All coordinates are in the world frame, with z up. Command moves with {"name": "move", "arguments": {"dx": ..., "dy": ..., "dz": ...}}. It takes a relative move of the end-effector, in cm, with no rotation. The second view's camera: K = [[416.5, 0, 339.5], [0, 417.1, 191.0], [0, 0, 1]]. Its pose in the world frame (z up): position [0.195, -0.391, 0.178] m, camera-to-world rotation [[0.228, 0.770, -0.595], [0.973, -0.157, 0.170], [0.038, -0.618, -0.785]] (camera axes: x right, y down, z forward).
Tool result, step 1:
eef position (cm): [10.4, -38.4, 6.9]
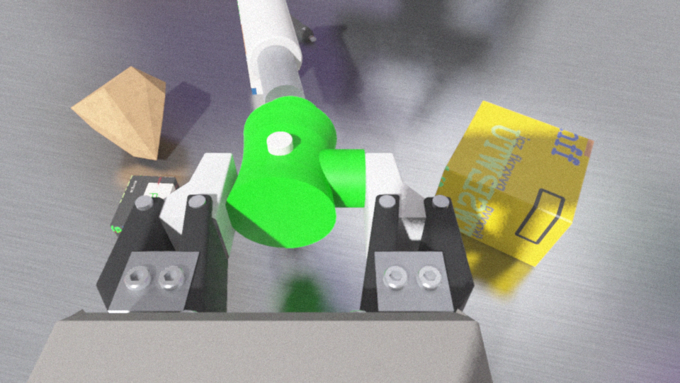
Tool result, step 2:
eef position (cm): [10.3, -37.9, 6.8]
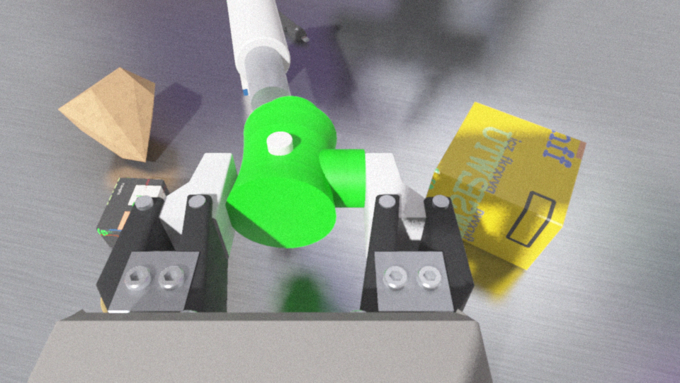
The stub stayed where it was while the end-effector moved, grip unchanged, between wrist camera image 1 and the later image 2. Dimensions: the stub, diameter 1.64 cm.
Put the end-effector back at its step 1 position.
{"name": "move", "arguments": {"dx": 0.1, "dy": -0.5, "dz": 0.1}}
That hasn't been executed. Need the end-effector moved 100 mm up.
{"name": "move", "arguments": {"dx": 0.0, "dy": 0.0, "dz": 10.0}}
